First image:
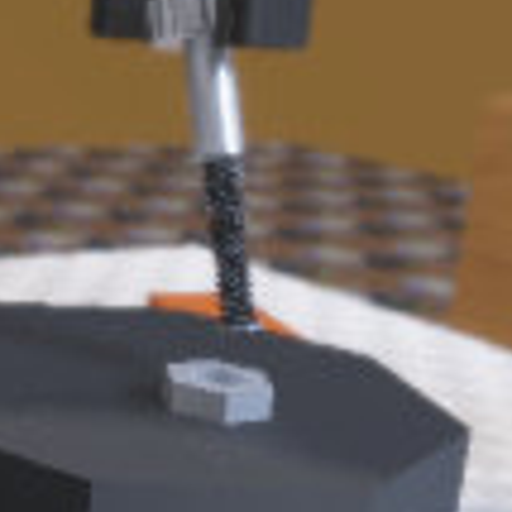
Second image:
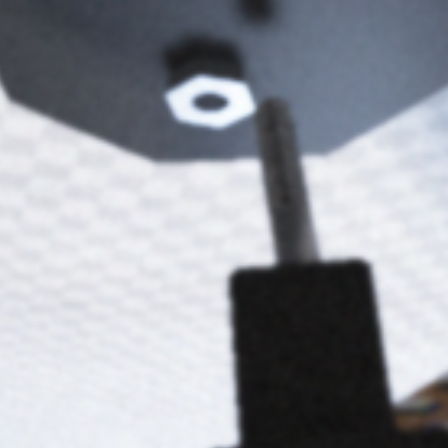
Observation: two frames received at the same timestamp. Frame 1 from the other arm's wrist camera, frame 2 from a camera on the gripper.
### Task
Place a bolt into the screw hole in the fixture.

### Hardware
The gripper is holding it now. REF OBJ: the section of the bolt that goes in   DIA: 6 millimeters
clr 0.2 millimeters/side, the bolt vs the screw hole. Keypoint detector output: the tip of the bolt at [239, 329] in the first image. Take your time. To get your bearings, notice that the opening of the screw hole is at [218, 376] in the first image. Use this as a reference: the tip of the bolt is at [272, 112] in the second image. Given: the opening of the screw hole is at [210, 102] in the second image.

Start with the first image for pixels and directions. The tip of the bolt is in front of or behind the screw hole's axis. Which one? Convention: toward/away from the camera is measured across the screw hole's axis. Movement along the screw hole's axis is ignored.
behind
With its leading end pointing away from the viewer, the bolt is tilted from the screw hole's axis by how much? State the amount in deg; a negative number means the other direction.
-13
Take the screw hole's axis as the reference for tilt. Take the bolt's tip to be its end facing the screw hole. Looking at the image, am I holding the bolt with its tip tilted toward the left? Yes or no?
No
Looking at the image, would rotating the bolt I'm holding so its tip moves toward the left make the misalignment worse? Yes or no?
No
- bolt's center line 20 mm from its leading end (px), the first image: [221, 173]
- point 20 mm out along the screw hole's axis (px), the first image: [238, 215]
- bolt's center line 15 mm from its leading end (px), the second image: [284, 182]
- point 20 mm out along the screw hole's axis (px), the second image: [209, 221]
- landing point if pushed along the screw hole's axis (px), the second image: [271, 90]
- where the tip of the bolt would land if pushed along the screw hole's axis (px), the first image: [236, 357]
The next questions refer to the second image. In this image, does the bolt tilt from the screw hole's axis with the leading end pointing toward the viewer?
no
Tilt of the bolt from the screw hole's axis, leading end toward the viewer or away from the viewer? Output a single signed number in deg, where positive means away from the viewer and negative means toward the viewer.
+18
